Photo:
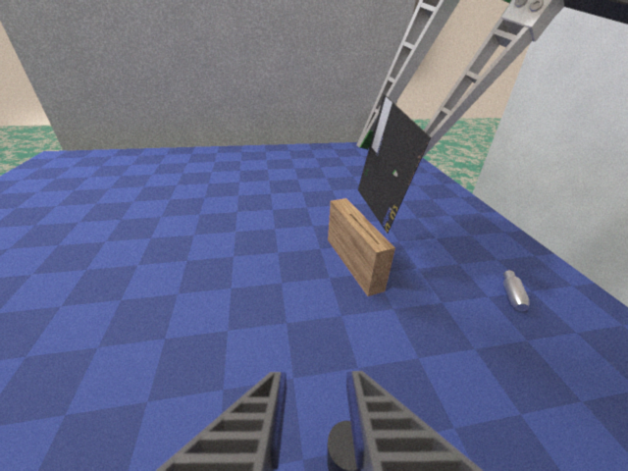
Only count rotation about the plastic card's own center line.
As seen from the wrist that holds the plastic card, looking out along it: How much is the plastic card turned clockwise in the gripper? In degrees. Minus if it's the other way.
+14
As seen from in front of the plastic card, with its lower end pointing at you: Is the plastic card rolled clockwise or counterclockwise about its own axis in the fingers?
counterclockwise
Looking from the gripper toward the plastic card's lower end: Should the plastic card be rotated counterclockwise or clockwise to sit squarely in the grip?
counterclockwise
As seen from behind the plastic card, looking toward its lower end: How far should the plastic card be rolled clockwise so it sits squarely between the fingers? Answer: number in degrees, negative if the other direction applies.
-14
